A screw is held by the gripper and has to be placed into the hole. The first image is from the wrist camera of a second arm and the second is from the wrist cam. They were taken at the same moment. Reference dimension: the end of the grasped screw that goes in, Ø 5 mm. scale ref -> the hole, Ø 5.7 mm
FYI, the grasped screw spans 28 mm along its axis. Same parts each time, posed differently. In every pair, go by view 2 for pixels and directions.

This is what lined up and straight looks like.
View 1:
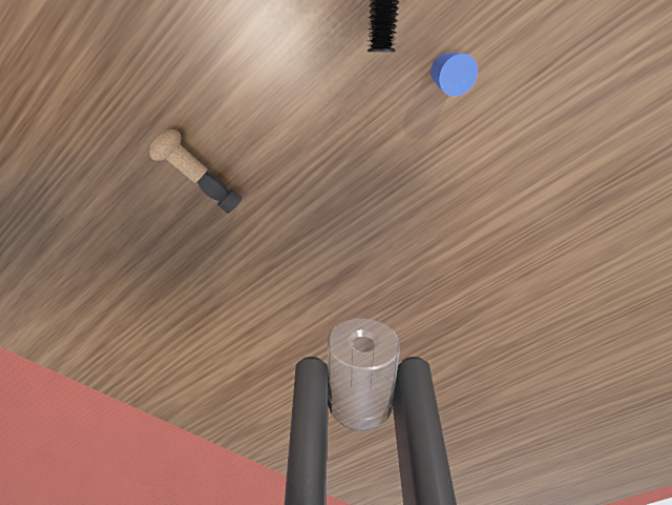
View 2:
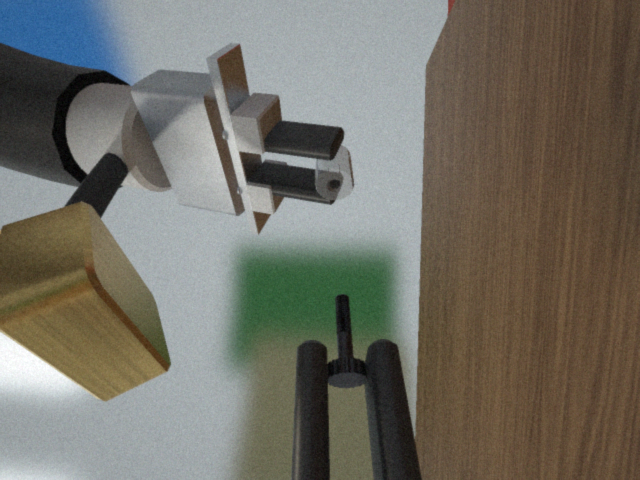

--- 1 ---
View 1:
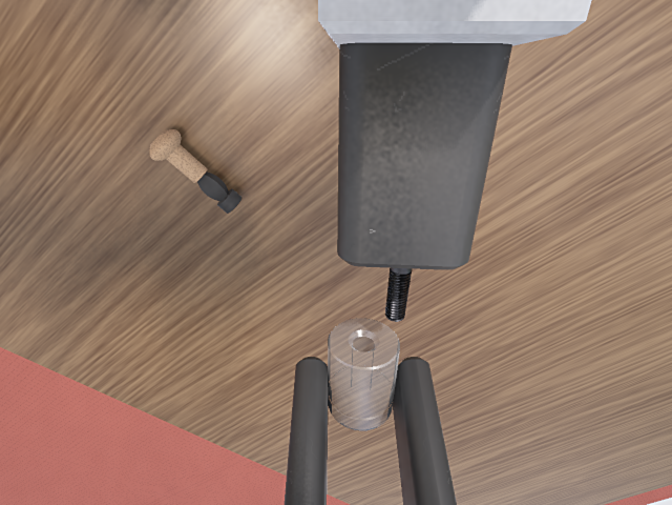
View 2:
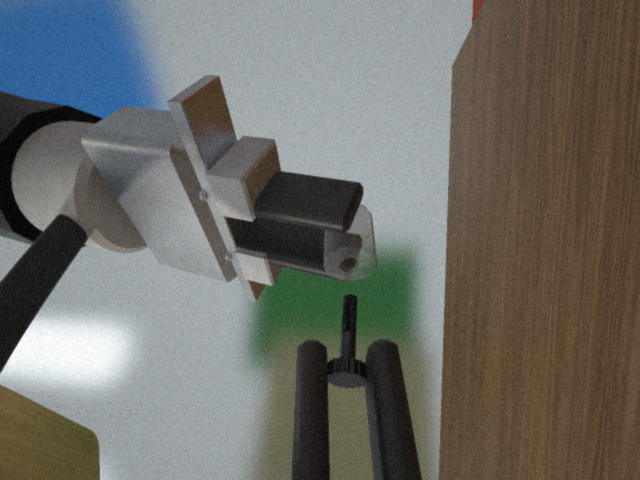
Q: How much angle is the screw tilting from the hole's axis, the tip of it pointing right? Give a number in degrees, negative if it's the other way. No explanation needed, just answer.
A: 4
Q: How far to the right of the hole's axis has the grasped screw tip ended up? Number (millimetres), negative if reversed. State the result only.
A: -0.3
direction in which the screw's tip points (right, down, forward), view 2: [0.10, -0.72, 0.68]

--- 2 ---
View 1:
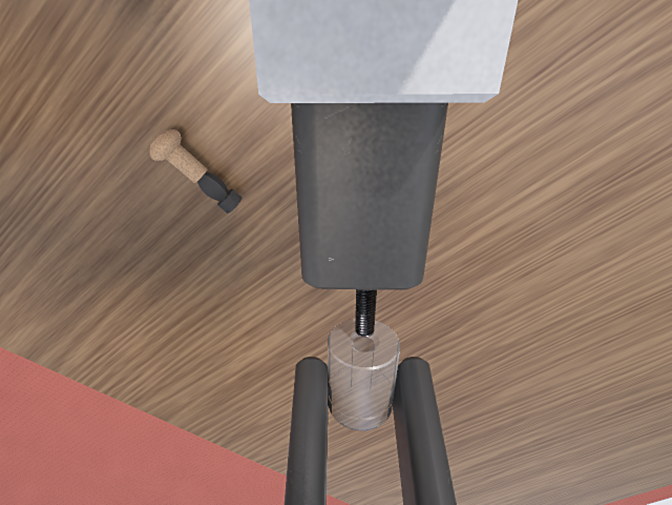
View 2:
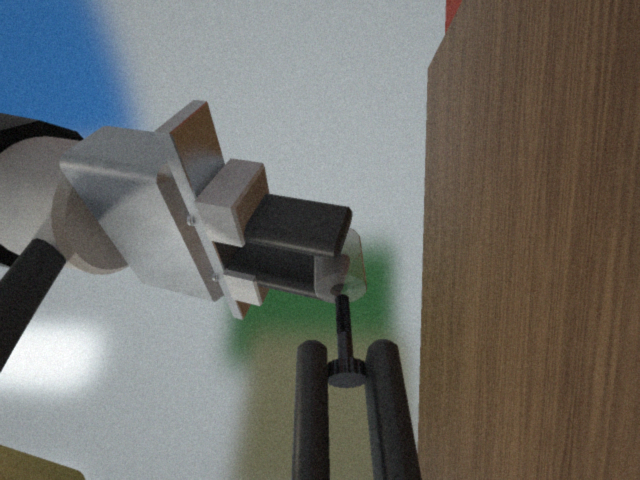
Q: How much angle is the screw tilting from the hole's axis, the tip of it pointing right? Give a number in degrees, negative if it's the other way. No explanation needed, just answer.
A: 1
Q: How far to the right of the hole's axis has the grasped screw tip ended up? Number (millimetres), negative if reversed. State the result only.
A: 0.2
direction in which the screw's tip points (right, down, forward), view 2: [-0.01, -0.72, 0.69]
